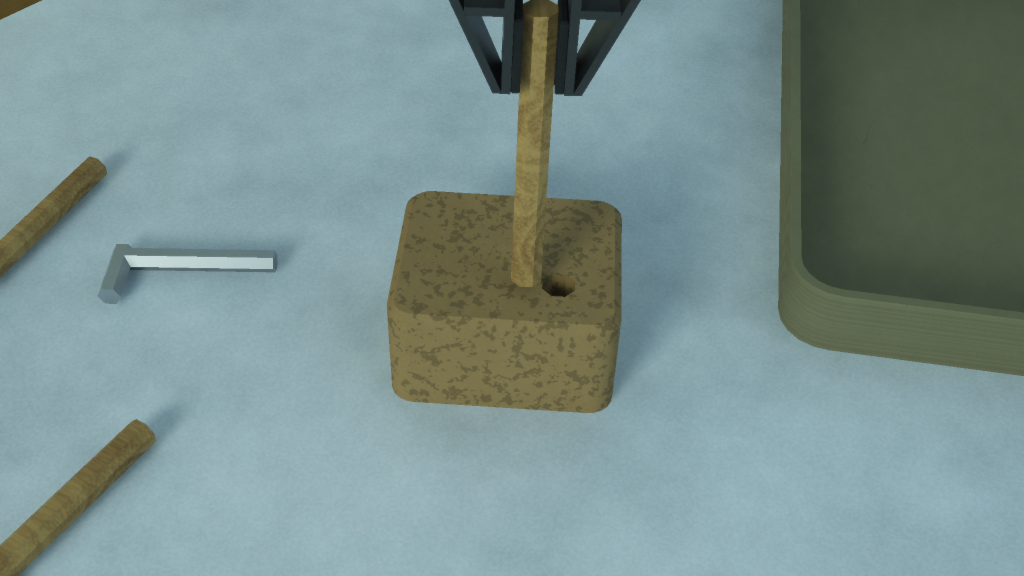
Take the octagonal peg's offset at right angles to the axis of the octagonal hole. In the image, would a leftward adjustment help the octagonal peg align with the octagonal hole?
No
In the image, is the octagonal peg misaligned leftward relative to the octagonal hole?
Yes
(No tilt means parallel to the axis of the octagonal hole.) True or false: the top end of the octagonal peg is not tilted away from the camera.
False
